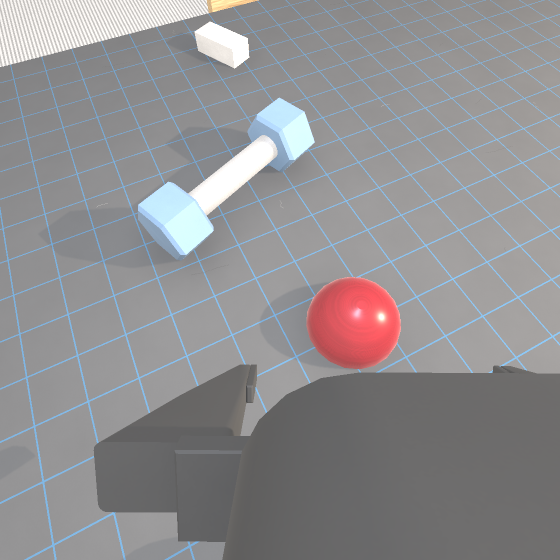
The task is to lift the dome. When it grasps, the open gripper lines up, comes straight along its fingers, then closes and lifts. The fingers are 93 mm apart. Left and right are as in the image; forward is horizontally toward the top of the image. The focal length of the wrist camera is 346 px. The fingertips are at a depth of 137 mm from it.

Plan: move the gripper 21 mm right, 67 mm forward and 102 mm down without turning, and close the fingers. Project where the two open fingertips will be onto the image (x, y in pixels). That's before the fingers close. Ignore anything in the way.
[295, 310] and [419, 310]

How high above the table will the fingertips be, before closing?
25 mm

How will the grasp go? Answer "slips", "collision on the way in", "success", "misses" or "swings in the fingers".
slips

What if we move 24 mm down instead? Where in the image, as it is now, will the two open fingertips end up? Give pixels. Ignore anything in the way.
[260, 383] and [462, 384]

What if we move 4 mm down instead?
[257, 373] and [486, 375]
